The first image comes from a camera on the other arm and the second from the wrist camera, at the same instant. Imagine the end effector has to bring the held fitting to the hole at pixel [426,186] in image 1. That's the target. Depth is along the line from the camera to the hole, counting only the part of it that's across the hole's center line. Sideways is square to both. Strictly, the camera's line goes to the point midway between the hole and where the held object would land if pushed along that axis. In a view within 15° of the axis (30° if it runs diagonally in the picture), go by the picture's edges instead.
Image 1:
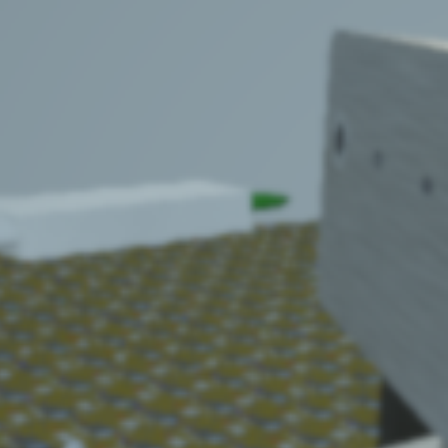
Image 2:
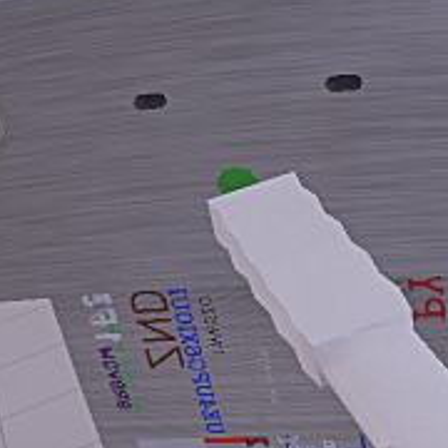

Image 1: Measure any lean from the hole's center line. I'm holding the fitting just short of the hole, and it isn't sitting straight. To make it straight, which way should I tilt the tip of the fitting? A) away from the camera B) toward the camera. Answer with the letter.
B

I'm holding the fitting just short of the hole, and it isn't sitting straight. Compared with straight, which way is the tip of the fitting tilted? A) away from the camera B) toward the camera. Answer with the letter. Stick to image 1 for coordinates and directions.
A

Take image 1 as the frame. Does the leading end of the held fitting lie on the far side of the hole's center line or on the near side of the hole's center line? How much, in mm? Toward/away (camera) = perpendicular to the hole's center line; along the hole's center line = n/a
far side, 16 mm

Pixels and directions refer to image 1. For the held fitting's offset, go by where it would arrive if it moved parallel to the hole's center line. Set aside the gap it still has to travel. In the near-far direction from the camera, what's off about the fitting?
It's too far from the camera.

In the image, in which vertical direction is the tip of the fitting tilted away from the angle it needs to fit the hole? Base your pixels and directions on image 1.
Up

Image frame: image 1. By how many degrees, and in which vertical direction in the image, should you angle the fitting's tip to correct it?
7° down
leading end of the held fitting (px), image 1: (284, 198)
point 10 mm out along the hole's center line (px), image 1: (366, 182)
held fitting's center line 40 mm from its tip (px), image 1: (69, 222)
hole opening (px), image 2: (343, 83)
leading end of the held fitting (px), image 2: (229, 172)
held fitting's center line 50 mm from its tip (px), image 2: (361, 342)
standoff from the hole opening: 20 mm
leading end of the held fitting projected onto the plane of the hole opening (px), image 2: (259, 121)
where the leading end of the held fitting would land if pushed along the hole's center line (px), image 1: (401, 205)

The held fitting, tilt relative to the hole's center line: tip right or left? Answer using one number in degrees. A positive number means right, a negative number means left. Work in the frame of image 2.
-28

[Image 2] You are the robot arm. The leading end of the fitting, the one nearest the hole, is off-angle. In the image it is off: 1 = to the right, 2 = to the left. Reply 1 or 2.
2
